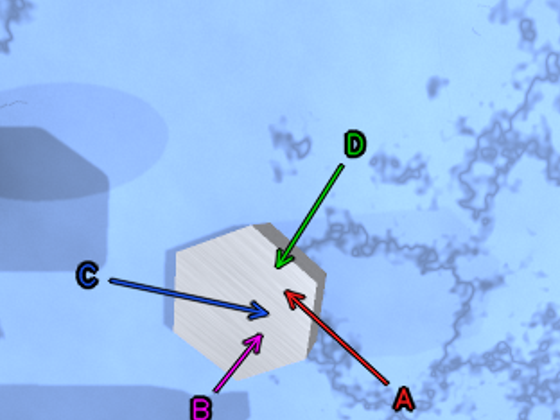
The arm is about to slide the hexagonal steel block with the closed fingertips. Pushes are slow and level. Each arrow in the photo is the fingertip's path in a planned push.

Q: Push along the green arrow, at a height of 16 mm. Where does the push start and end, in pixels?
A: From (341, 165) to (277, 266)

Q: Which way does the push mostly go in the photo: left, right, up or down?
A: down

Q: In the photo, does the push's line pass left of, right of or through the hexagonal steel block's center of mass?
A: Through it

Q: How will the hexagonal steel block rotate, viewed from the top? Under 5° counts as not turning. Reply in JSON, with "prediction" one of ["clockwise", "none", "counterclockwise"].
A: {"prediction": "none"}
